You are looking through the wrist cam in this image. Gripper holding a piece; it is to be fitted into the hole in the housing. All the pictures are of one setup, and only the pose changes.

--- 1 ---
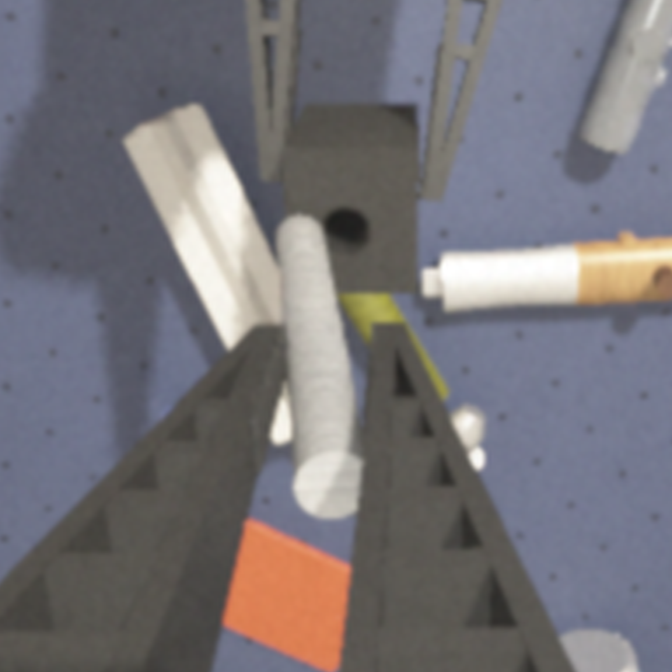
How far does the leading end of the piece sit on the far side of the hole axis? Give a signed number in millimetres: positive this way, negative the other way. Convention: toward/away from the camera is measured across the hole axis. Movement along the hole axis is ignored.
2

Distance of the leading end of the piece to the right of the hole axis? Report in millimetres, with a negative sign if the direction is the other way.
-7
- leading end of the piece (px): (299, 238)
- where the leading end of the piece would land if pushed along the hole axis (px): (300, 235)
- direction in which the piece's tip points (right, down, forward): [-0.14, -0.40, 0.91]
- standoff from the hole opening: 1 mm

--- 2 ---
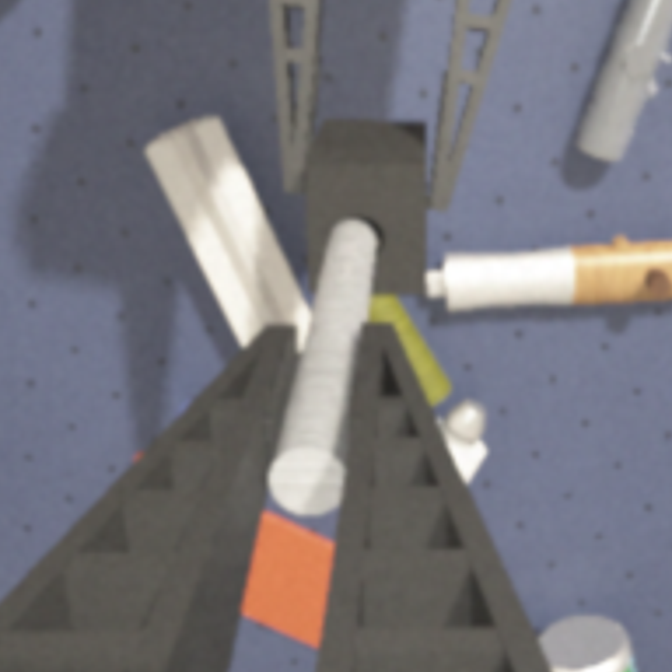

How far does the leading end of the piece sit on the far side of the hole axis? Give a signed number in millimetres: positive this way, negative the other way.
-5

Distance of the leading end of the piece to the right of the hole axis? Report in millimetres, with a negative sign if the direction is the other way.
-1
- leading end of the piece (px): (352, 242)
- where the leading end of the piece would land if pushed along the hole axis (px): (358, 211)
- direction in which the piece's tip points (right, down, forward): [0.01, -0.38, 0.92]
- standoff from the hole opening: 18 mm

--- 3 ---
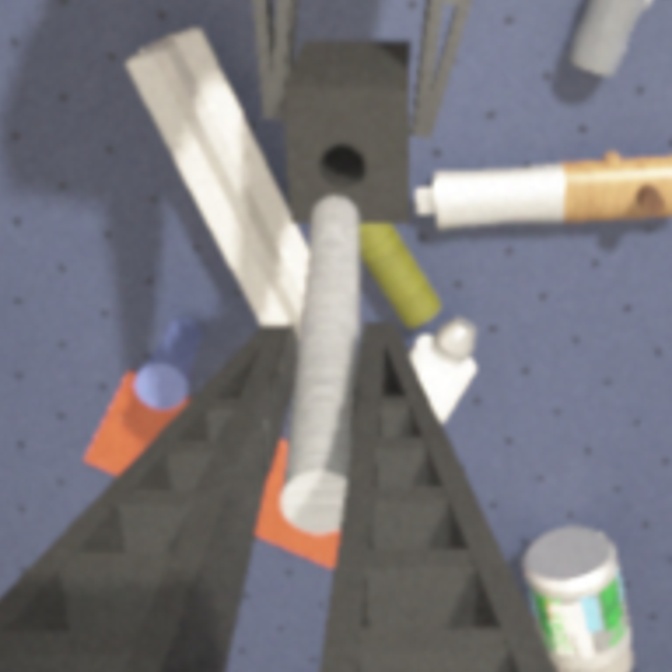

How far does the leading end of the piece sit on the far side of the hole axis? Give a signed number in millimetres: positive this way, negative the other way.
2

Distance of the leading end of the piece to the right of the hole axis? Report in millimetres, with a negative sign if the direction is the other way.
0
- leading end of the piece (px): (335, 218)
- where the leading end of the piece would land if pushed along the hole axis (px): (342, 177)
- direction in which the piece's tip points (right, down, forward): [-0.04, -0.46, 0.89]
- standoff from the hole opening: 20 mm

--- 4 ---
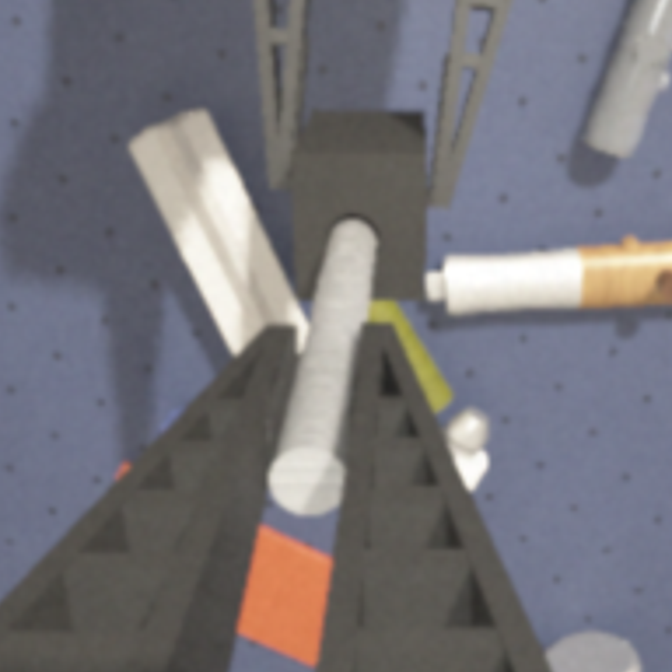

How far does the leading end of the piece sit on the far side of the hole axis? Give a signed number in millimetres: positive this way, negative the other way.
0

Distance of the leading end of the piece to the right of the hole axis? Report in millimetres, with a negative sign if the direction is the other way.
0
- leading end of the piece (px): (352, 242)
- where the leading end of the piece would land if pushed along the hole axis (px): (353, 240)
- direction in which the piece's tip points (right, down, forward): [0.01, -0.38, 0.92]
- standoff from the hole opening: 1 mm

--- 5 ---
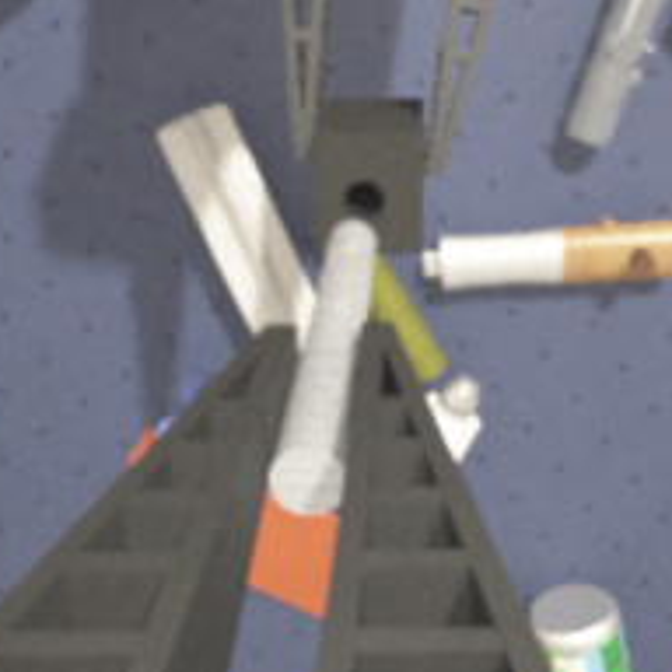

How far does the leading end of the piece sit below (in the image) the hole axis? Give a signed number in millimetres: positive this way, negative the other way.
-4

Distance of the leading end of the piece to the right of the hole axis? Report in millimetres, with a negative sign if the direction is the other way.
0
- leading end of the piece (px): (352, 242)
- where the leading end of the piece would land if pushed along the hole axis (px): (363, 182)
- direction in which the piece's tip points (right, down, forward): [0.01, -0.38, 0.92]

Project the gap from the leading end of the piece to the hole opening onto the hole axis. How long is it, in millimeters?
Unclear at this size: roughly 22 to 44 mm. A closer look would help.

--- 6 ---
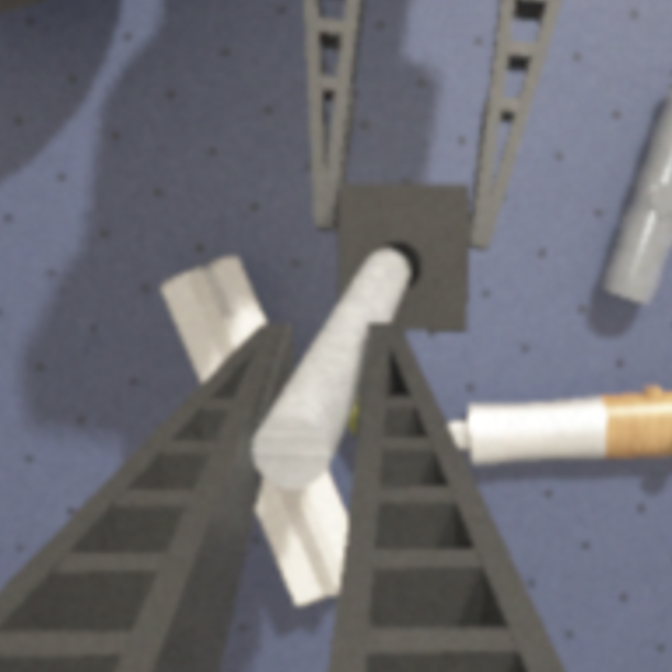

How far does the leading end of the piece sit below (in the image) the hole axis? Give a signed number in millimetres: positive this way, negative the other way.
0

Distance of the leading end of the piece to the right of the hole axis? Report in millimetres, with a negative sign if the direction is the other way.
-2
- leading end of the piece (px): (386, 272)
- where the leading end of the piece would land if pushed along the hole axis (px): (386, 271)
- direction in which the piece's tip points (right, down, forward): [0.10, -0.28, 0.95]

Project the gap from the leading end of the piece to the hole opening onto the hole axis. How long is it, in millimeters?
Unclear from nearly end-on: roughly 0 to 7 mm. A side view would help.

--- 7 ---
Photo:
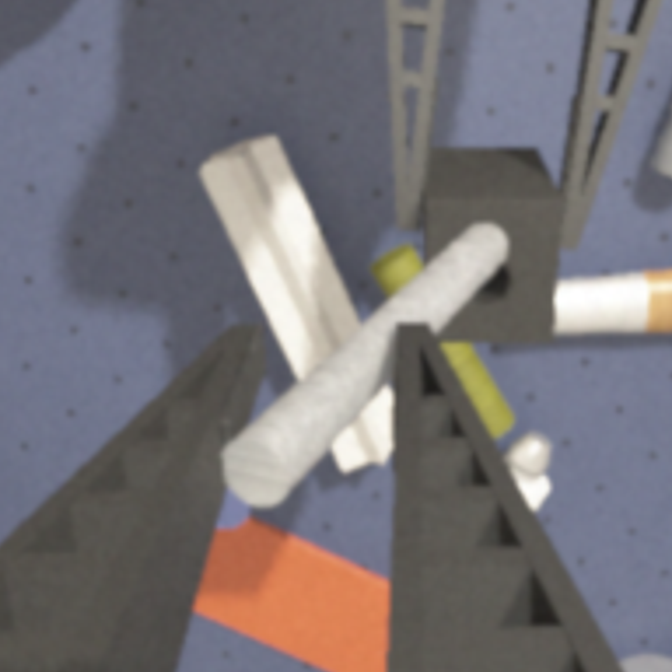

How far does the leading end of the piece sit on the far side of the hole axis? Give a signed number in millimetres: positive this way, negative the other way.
-7
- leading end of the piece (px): (485, 245)
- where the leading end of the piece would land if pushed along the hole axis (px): (484, 243)
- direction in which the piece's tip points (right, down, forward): [0.37, -0.36, 0.86]
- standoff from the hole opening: 1 mm
